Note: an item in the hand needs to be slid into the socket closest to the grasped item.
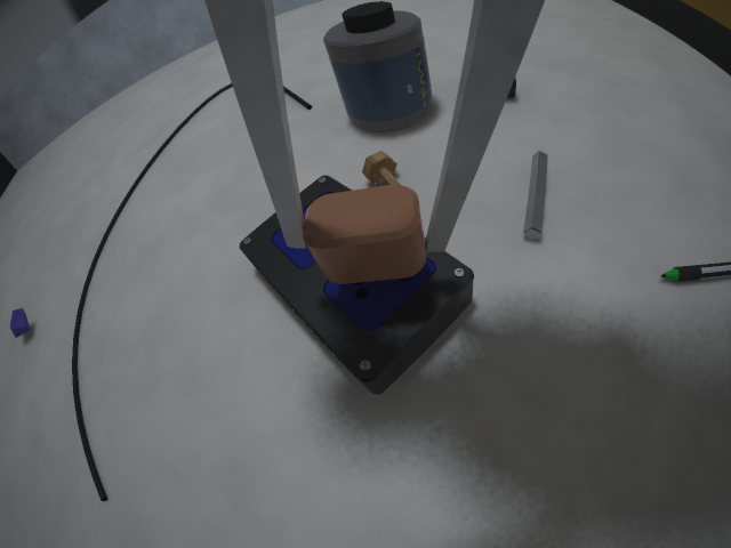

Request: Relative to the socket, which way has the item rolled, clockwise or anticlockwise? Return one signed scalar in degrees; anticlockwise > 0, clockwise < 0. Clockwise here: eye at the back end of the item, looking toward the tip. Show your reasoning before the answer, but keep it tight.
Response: Across its tip, its midline runs from (354, 281) to (410, 276)
Matched to the socket, that would run from (361, 297) to (401, 261)
So it's rolled about 44° clockwise
So: -44
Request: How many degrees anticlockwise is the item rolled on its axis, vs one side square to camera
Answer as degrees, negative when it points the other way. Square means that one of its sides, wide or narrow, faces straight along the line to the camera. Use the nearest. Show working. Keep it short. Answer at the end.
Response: Across its tip, its midline runs from (354, 281) to (410, 276)
Square to the camera, that would run from (355, 288) to (408, 269)
So it's rolled about 16° clockwise
So: -16
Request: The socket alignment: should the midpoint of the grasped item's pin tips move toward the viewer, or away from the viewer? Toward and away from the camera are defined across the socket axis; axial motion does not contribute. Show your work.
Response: Tip at (382, 279), socket at (378, 278)
Gap along the axis ≈ 0.2 mm
Pushed straight in, it lands at (382, 279)
Its miss has a component of 2.5 px toward the viewer
Scale that way ≈ 2.02 px/mm
Offset = 2.5 / 2.02 = 1.2 mm
So: Away
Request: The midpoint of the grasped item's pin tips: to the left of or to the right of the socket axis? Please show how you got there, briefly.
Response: Tip at (382, 279), socket at (378, 278)
Gap along the axis ≈ 0.2 mm
Pushed straight in, it lands at (382, 279)
Its miss has a component of 3.0 px to the right
Scale that way ≈ 2.42 px/mm
Offset = 3.0 / 2.42 = 1.2 mm
So: Right
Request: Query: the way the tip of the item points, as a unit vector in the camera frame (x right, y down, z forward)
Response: [0.22, 0.53, 0.82]
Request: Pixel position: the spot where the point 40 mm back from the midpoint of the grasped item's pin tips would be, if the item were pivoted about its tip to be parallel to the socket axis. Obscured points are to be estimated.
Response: (359, 215)
